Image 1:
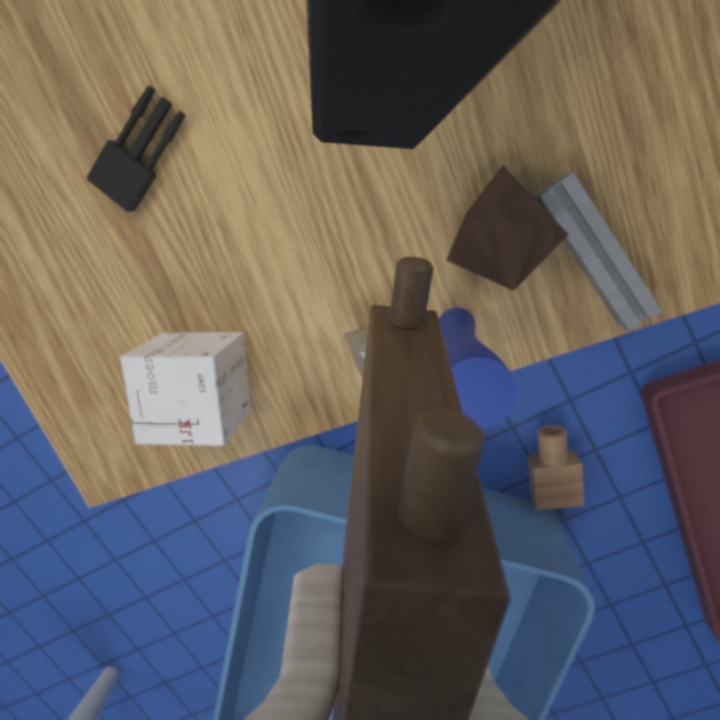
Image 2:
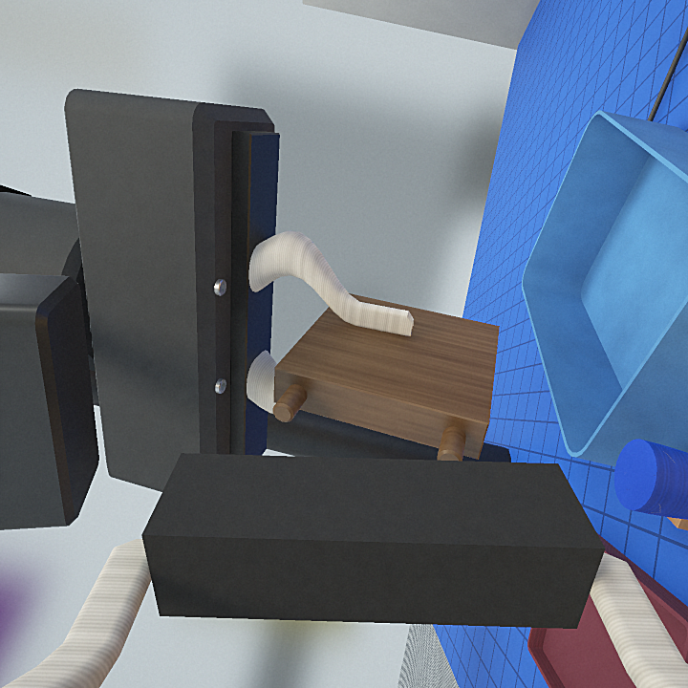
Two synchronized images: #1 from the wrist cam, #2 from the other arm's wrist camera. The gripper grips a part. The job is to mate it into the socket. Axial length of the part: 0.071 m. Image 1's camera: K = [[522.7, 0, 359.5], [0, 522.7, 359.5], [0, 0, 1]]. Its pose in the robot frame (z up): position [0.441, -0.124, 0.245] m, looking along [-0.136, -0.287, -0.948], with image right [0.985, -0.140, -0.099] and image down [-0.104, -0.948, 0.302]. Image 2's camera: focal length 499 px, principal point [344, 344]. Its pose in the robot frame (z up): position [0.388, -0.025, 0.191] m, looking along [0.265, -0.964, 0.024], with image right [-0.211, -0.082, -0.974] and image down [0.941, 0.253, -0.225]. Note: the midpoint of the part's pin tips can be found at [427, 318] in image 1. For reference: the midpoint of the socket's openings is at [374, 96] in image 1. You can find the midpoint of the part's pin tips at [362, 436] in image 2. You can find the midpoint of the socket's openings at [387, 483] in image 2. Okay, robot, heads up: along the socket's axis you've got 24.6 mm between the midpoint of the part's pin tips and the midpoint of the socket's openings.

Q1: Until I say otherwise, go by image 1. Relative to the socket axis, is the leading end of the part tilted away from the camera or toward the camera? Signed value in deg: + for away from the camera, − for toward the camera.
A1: -16
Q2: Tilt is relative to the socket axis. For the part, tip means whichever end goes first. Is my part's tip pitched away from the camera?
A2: No.
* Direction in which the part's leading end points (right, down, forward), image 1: [0.09, -0.87, -0.48]
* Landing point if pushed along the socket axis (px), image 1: [446, 91]
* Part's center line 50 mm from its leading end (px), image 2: [404, 347]
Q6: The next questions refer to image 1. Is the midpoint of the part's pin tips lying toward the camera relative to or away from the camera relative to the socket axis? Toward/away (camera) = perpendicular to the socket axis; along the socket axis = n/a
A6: Toward
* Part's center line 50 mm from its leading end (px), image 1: [380, 597]
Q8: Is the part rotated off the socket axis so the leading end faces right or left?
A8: Right
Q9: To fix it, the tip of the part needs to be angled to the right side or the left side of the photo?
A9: It needs to be angled to the left side.
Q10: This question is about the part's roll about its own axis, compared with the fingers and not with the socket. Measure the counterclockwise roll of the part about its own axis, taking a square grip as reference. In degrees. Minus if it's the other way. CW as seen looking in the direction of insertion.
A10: +1
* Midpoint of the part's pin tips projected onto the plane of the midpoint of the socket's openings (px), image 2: [364, 511]
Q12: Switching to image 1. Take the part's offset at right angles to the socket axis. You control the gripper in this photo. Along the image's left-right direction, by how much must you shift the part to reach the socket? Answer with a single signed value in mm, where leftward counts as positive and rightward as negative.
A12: +8.0 mm
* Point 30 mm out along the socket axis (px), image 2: [380, 399]
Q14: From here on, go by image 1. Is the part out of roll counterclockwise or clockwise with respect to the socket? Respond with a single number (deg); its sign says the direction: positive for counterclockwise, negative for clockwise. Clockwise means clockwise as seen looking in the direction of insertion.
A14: +5
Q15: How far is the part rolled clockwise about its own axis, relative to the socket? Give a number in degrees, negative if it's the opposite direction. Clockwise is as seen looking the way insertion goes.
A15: -5
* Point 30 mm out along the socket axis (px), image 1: [359, 353]
